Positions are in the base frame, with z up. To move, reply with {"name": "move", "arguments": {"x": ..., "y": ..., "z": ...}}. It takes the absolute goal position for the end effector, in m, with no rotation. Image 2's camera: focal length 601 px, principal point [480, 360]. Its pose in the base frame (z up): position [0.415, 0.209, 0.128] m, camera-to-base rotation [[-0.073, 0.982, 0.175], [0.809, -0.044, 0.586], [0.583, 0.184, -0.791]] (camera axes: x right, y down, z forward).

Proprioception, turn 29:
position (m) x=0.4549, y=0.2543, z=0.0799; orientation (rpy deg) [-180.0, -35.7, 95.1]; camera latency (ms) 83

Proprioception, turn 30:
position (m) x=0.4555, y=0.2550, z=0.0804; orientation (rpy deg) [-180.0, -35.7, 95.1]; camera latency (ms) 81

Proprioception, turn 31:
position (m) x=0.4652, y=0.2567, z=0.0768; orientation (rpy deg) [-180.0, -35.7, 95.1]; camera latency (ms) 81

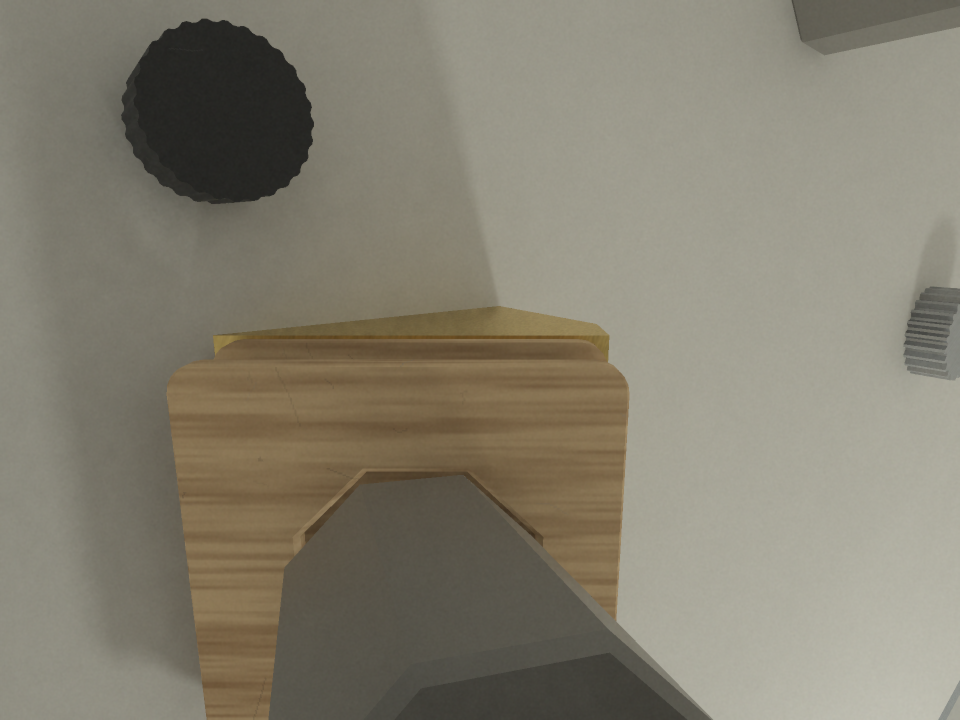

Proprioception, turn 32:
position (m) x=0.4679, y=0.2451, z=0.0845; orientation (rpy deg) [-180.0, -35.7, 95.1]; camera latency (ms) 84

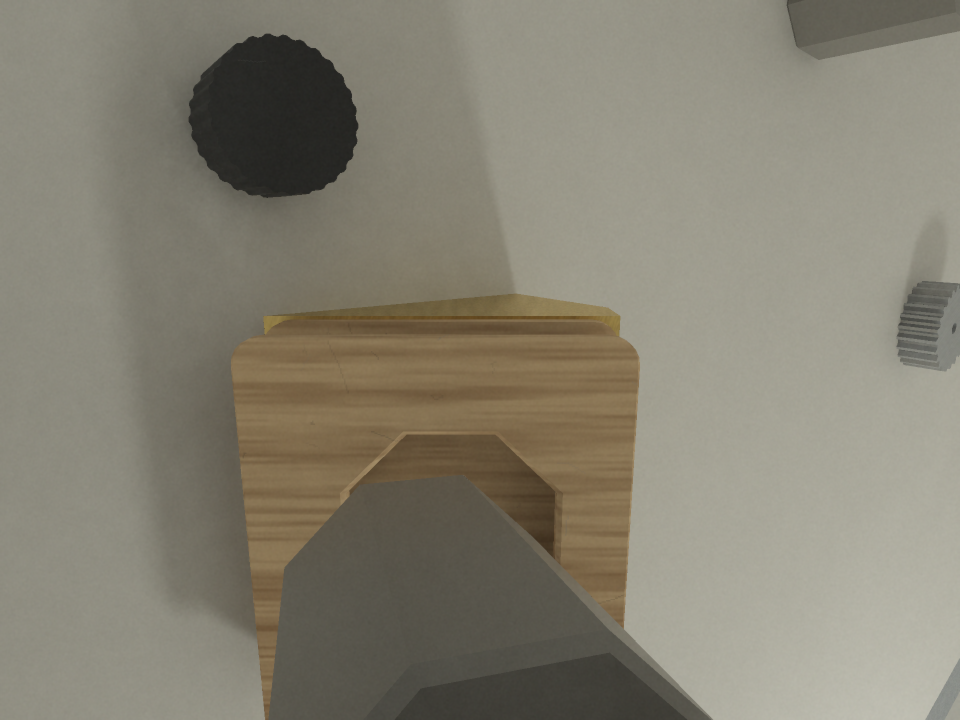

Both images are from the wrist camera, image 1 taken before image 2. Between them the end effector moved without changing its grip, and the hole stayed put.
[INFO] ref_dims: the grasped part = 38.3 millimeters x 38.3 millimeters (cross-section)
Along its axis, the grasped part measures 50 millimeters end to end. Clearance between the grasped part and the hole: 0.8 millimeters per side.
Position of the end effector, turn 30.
x=0.4555, y=0.2550, z=0.0804

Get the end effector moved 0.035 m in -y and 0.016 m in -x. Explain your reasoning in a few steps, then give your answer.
Now at x=0.4679, y=0.2451, z=0.0845
Move by x=-0.0160, y=-0.0350, z=0.0000
x: 0.4679 - 0.0160 = 0.4519
y: 0.2451 - 0.0350 = 0.2101
z: 0.0845 + 0.0000 = 0.0845
So: {"name": "move", "arguments": {"x": 0.4519, "y": 0.2101, "z": 0.0845}}
